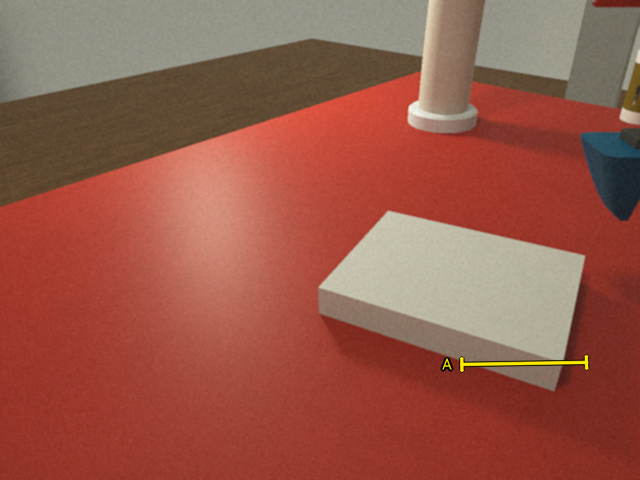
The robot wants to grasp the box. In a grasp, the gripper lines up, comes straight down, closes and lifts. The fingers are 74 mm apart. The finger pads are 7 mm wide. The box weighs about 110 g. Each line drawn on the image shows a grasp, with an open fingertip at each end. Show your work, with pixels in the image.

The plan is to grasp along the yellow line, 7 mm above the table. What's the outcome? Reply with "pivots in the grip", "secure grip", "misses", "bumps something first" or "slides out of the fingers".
Open fingertips: (461, 364) and (586, 362)
Way in: clear.
The fingers overlap it by 15 mm from their tips.
They meet a corner or a slope.
That's too steep for friction to hold.
Answer: slides out of the fingers
